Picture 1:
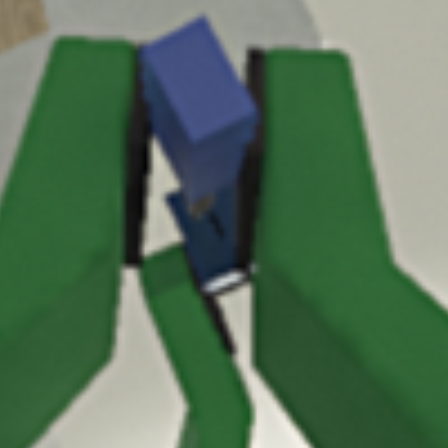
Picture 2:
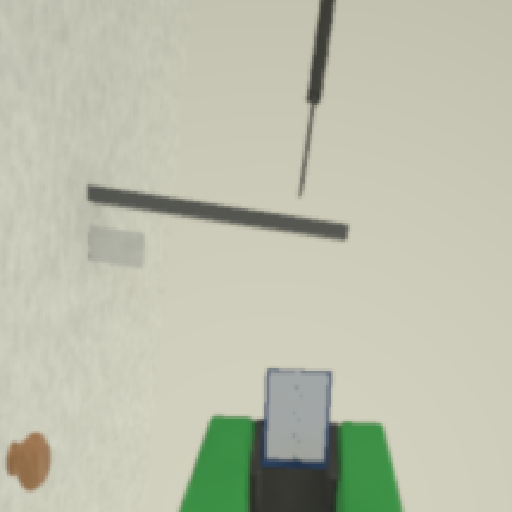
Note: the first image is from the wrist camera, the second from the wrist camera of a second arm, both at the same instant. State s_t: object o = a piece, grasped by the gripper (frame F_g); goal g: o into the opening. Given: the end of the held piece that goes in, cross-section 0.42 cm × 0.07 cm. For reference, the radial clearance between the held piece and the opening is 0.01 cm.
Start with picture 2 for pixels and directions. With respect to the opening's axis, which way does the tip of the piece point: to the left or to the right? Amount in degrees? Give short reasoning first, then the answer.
Tip at (300, 194)
20 mm back along its center line: (319, 58)
If it were straight, that would be at (307, 57)
The difference has a component of 12.6 px to the right
At about 6.41 px/mm, that's 12.6 / 6.41 = 2.0 mm
Its back end leans asin(2.0 / 20) = 6° that way, so its tip points to the left
=> left, 6 degrees
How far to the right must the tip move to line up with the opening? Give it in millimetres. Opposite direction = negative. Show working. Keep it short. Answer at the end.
Tip at (300, 194), opening at (299, 371)
Gap along the axis ≈ 27.8 mm
Pushed straight in, it lands at (291, 371)
Its miss has a component of 7.6 px to the left
Scale that way ≈ 5.95 px/mm
Offset = 7.6 / 5.95 = 1.3 mm
=> +1.3
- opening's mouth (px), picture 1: (217, 225)
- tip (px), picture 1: (191, 206)
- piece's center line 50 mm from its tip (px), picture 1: (196, 118)
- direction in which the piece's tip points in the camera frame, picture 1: [0.03, 0.13, 0.99]
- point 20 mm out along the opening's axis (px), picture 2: (305, 245)
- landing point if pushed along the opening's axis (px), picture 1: (207, 227)
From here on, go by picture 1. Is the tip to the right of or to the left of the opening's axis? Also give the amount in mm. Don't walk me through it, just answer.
left, 1.3 mm
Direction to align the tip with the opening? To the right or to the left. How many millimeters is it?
right, 1.3 mm
